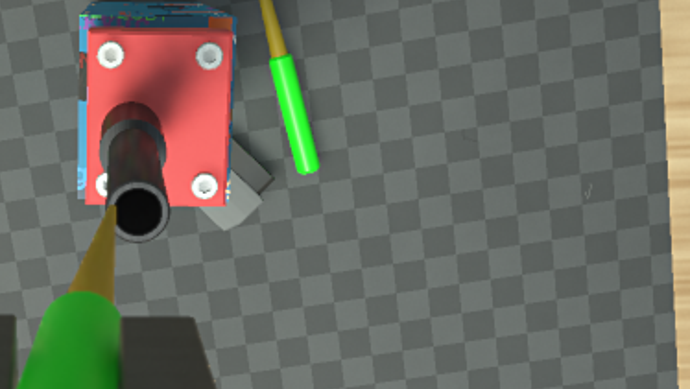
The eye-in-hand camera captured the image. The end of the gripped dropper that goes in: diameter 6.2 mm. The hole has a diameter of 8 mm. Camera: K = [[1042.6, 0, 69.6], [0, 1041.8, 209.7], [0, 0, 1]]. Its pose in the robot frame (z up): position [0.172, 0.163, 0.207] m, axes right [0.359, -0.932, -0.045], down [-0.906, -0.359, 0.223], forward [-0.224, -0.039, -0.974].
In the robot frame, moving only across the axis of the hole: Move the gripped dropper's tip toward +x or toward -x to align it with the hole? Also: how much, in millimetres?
-x, 0.5 mm
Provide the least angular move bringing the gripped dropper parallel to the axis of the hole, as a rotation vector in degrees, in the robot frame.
[3, 1, 0]
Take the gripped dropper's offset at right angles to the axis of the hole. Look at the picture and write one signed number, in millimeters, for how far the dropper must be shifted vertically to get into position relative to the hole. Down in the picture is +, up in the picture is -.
+2.1 mm
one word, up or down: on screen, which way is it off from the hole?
up
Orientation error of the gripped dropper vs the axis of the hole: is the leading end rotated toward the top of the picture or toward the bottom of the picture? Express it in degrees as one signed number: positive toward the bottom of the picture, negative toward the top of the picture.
-0.1
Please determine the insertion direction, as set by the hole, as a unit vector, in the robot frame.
[0.00, 0.00, -1.00]
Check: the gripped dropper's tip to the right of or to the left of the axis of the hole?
left
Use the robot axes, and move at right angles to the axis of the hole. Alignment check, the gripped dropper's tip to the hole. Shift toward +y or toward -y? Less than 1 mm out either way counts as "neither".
-y
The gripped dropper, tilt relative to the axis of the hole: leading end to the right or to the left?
right
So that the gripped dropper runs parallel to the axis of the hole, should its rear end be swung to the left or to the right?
right
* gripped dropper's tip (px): (112, 208)
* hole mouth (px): (137, 212)
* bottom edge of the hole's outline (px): (137, 236)
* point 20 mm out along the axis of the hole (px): (140, 243)
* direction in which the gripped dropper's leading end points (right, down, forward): [0.09, -0.23, 0.97]
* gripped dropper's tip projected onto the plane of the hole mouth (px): (112, 198)
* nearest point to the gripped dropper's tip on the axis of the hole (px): (138, 222)
